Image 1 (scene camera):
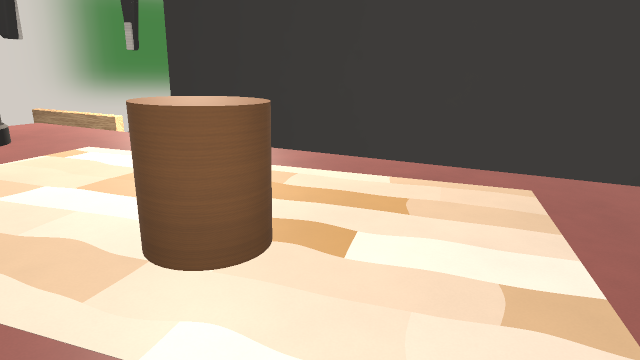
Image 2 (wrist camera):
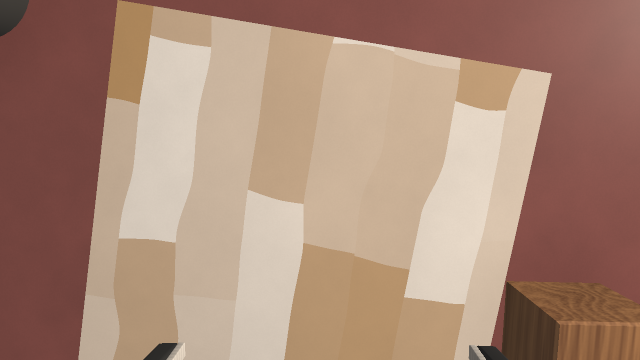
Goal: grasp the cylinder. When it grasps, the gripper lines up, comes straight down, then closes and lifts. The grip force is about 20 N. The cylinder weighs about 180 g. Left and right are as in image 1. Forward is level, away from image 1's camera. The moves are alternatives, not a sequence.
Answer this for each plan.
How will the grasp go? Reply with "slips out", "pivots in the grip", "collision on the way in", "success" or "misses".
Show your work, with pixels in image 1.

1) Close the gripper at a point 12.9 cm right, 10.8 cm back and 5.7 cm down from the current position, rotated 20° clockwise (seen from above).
Open fingertips: (166, 207) and (312, 156)
Their height above the table: 3.8 cm
Way in: clear.
The fingers overlap it by 3.1 cm from their tips.
They meet a corner or a slope.
That's too steep for friction to hold.
Answer: slips out

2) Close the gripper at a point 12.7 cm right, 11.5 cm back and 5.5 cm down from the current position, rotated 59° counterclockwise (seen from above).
Open fingertips: (185, 157) and (345, 200)
Their height above the table: 4.0 cm
Way in: a finger hits the cylinder at (174, 98).
Answer: collision on the way in

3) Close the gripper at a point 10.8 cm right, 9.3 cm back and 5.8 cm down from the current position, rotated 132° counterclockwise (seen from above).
Open fingertips: (99, 182) and (305, 158)
Their height above the table: 3.7 cm
Way in: clear.
The fingers overlap it by 3.2 cm from their tips.
Width at the pads: 6.0 cm
Once gripped, the pads press on it head-on.
Weight: about 180 g
Center of mass: (206, 173), 0.3 cm horizontally from the middle of where it's gripped
The pads can hold that.
Answer: success

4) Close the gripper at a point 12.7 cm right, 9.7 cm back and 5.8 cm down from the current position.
Open fingertips: (213, 203) and (281, 150)
Their height above the table: 3.7 cm
Way in: clear.
The fingers overlap it by 3.1 cm from their tips.
They meet a corner or a slope.
That's too steep for friction to hold.
Answer: slips out

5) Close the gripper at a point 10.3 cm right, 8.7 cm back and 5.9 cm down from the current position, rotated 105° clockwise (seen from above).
Open fingertips: (136, 156) and (301, 178)
Their height above the table: 3.6 cm
Way in: clear.
The fingers overlap it by 3.2 cm from their tips.
Width at the pads: 6.0 cm
Once gripped, the pads press on it about 5° from head-on.
Weight: about 180 g
Center of mass: (206, 173), 0.6 cm horizontally from the middle of where it's gripped
The pads can hold that.
Answer: success

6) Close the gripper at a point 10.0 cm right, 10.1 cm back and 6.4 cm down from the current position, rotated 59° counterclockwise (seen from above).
Open fingertips: (144, 167) and (270, 210)
Their height above the table: 3.1 cm
Way in: clear.
The fingers overlap it by 3.8 cm from their tips.
Width at the pads: 5.9 cm
Once gripped, the pads press on it about 10° from head-on.
Weight: about 180 g
Center of mass: (206, 173), 0.8 cm horizontally from the middle of where it's gripped
The pads can hold that.
Answer: success
